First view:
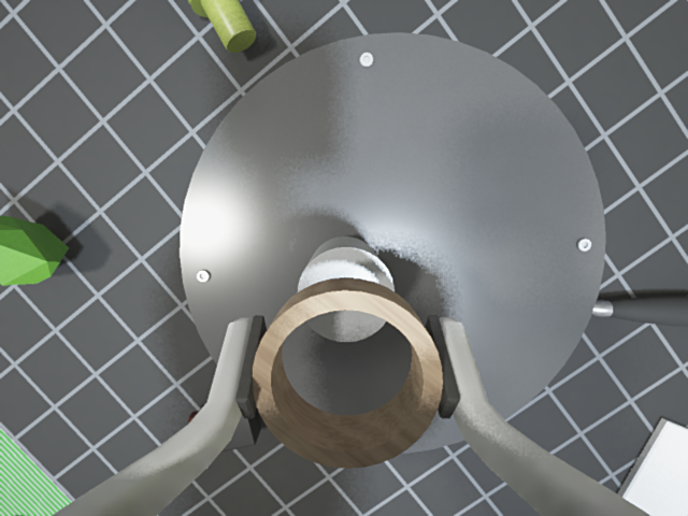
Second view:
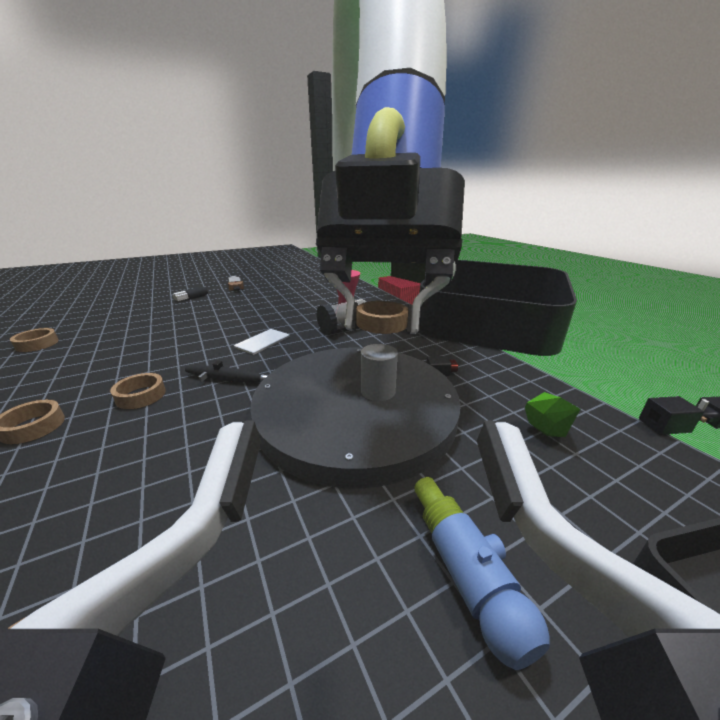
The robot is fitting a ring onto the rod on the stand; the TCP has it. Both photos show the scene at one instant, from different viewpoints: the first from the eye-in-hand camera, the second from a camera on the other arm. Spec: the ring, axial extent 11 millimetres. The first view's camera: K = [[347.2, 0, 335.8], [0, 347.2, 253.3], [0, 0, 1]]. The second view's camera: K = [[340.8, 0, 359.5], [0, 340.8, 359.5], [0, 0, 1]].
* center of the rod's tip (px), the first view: (345, 295)
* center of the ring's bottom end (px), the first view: (346, 355)
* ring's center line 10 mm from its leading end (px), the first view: (346, 380)
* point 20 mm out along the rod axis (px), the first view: (347, 321)
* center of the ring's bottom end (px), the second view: (381, 324)
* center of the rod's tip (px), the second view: (379, 351)
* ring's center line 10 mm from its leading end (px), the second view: (382, 309)
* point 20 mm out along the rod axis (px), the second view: (380, 323)
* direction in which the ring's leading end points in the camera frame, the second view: [-0.02, 0.89, 0.46]
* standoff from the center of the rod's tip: 16.4 mm
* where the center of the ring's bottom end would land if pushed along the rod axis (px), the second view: (381, 346)
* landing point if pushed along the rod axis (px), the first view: (345, 328)
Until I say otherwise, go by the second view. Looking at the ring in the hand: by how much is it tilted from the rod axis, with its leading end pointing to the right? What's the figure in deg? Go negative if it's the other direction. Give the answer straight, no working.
-1
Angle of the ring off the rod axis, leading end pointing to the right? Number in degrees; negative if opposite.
-1
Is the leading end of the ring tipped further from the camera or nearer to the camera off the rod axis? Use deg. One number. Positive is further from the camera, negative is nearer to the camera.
-1
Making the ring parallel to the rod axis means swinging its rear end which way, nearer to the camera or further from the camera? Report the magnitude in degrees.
nearer, 1°
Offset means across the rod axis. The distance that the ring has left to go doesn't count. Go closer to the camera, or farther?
Closer.
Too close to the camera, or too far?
Too far.
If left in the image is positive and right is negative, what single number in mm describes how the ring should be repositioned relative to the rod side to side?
+1.0 mm
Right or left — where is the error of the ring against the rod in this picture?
Right
